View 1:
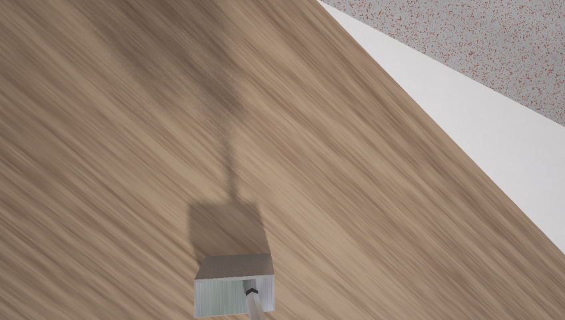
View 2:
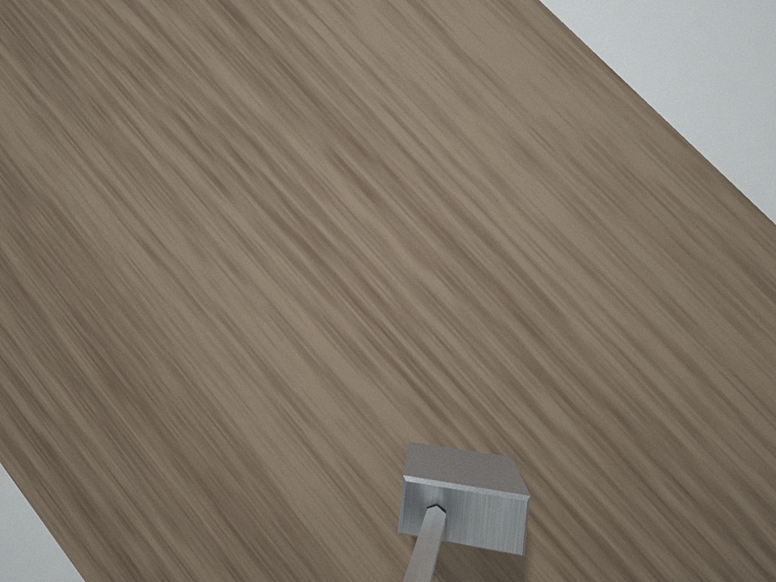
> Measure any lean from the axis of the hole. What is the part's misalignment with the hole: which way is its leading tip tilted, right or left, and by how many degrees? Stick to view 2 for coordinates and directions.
Right, 10 degrees
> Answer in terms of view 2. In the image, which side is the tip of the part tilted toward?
Right
